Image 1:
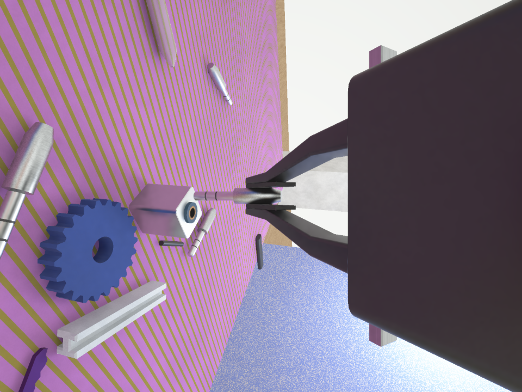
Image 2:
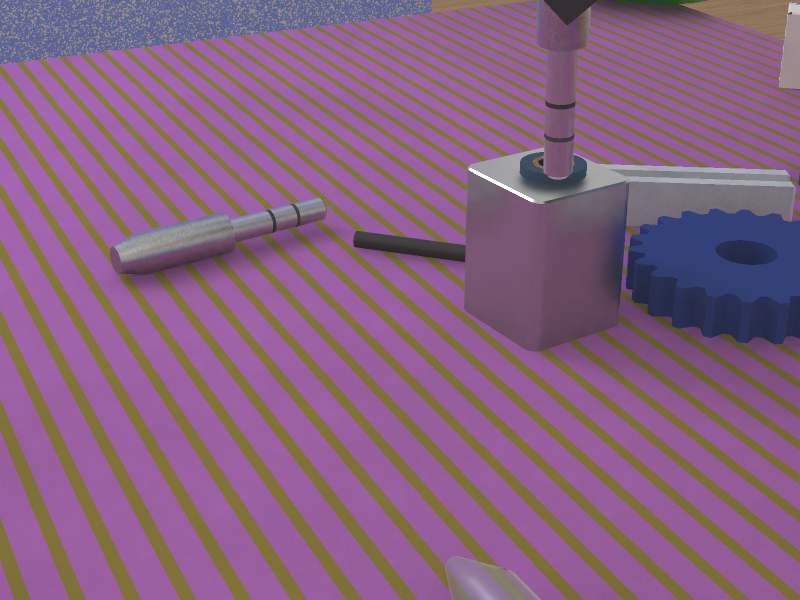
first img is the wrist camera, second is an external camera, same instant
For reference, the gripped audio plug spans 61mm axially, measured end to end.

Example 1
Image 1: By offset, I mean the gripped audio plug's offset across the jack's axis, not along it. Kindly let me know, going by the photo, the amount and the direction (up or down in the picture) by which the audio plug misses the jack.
Up, 12 mm

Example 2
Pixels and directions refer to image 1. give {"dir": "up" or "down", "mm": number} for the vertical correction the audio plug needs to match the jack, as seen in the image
{"dir": "down", "mm": 12}

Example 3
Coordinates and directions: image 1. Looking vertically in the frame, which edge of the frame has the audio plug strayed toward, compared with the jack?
The top edge

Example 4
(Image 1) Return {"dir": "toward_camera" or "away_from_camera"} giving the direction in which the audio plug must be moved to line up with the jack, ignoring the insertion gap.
{"dir": "away_from_camera"}

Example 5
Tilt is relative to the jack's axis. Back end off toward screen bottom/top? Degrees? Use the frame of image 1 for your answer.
Toward screen top, 4°

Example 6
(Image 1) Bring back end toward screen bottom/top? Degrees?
Toward screen bottom, 4°
